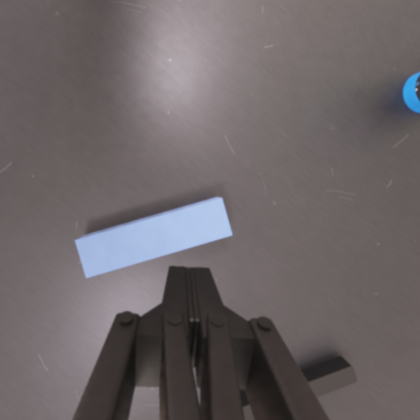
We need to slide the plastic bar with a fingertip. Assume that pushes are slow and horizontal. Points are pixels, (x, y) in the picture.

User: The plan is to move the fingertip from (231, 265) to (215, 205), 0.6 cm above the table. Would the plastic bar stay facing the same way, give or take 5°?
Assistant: No.
